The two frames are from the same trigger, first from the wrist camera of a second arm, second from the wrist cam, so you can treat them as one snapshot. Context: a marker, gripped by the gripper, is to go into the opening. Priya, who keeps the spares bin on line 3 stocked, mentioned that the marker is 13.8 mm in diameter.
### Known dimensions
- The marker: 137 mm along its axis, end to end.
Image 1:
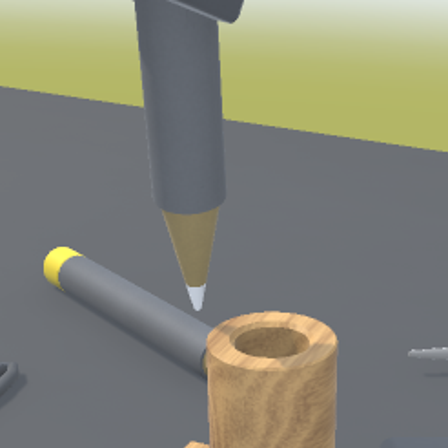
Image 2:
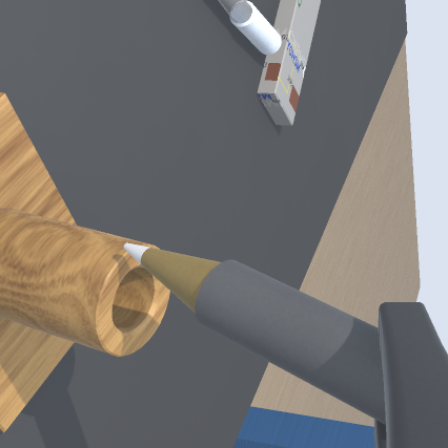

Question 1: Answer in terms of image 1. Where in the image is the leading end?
(197, 308)
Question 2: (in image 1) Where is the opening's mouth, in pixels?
(271, 338)
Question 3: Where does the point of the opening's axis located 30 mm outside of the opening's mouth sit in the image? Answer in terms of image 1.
(271, 188)
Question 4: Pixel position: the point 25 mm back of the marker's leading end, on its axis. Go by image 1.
(189, 195)
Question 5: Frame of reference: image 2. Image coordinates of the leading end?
(126, 246)
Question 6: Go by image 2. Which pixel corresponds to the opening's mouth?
(137, 300)
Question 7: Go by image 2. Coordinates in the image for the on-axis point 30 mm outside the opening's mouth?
(254, 335)
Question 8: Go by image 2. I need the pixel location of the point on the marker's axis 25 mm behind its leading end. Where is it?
(219, 293)
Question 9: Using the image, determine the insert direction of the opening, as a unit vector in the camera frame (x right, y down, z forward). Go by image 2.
[-0.90, -0.18, 0.40]
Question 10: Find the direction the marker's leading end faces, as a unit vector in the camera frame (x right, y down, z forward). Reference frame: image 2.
[-0.82, -0.33, 0.46]
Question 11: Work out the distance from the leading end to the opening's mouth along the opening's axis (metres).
0.0026
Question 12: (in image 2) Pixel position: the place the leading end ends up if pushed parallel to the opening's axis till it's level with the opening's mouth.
(116, 243)
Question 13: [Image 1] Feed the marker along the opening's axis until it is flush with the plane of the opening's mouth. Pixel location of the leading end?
(198, 320)
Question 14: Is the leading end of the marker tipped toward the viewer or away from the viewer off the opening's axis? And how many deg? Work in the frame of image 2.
2.6 deg away
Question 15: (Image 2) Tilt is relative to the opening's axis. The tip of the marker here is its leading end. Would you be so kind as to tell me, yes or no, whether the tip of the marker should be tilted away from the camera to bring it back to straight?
No
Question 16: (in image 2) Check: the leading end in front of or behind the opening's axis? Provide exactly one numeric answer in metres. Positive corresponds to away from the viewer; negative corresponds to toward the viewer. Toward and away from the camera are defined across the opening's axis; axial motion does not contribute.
-0.0133
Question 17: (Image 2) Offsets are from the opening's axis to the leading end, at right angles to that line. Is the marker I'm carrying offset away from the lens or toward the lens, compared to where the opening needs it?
It's offset toward the lens.
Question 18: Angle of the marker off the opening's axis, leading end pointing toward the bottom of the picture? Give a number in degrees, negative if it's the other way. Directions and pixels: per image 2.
-9.6
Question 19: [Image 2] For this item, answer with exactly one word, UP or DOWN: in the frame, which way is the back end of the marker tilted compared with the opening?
DOWN
